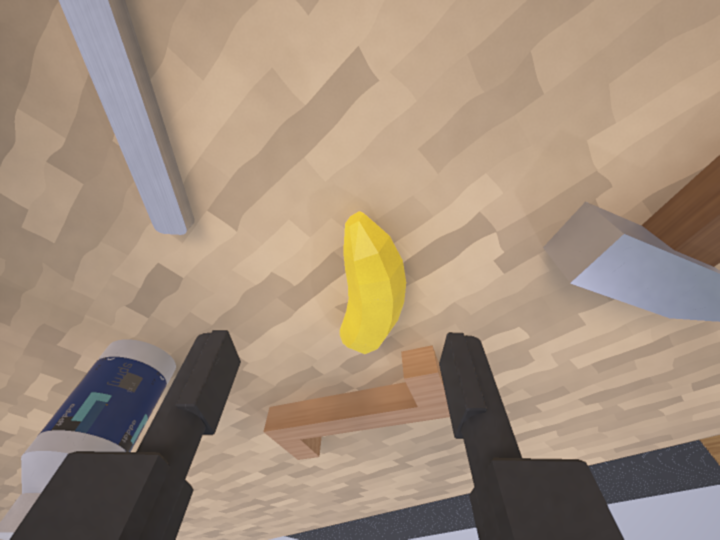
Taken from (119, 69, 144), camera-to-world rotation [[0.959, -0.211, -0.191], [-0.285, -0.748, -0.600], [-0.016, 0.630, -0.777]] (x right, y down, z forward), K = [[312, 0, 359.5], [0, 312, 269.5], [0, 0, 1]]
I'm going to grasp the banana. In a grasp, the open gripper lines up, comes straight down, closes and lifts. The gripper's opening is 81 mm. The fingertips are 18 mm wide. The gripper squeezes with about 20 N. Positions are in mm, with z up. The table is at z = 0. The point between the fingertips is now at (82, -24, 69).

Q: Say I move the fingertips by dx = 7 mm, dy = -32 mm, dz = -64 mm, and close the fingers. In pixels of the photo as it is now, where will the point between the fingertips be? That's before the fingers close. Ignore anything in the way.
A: (373, 290)

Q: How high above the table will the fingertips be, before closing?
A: 5 mm

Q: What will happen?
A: It's held firmly, and lifts cleanly.

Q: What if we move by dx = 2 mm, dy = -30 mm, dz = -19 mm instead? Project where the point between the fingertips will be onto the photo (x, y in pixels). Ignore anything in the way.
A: (364, 351)

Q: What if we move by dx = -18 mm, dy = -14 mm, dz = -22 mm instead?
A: (316, 333)

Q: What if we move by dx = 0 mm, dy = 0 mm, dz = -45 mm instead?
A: (344, 274)

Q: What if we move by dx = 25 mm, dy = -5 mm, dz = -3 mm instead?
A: (403, 338)

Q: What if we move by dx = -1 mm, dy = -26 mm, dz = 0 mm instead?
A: (356, 383)

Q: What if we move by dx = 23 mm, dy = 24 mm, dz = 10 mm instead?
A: (382, 314)

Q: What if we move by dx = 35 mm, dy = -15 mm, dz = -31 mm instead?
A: (422, 301)

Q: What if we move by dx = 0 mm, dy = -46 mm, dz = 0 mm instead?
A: (369, 404)
